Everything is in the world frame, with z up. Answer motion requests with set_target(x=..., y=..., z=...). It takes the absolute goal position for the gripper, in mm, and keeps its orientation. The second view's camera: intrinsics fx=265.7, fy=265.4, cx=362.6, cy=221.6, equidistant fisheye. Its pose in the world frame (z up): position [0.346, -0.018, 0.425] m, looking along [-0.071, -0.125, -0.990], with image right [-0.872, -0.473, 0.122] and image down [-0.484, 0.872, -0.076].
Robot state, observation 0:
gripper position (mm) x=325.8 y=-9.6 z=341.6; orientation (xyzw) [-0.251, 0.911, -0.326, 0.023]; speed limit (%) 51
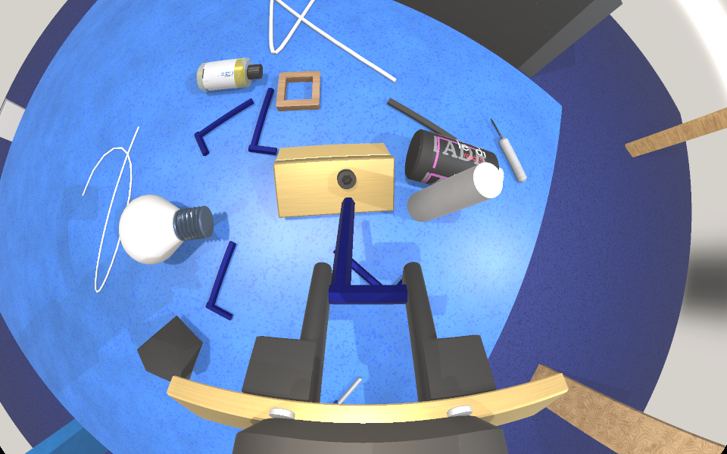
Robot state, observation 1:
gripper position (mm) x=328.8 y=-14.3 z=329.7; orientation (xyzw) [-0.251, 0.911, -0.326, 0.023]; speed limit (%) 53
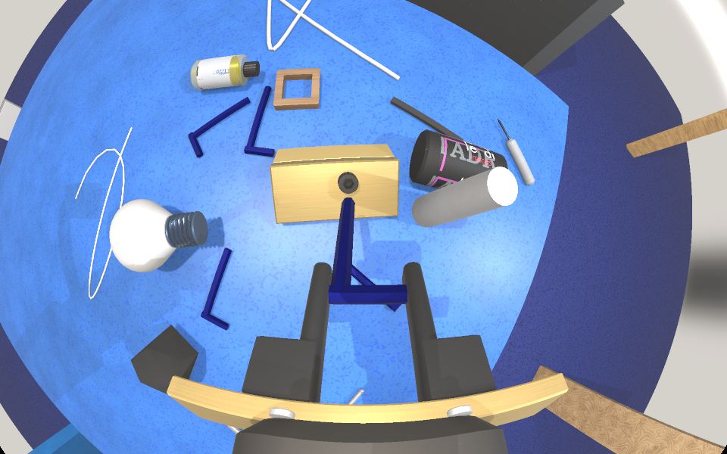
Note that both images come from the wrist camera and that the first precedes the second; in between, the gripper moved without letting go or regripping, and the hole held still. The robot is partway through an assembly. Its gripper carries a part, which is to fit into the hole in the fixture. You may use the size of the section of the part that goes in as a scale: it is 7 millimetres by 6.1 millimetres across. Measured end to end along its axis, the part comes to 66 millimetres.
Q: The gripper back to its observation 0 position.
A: set_target(x=325.8, y=-9.6, z=341.6)
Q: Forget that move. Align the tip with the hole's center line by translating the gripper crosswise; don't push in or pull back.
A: set_target(x=325.4, y=-16.5, z=329.7)
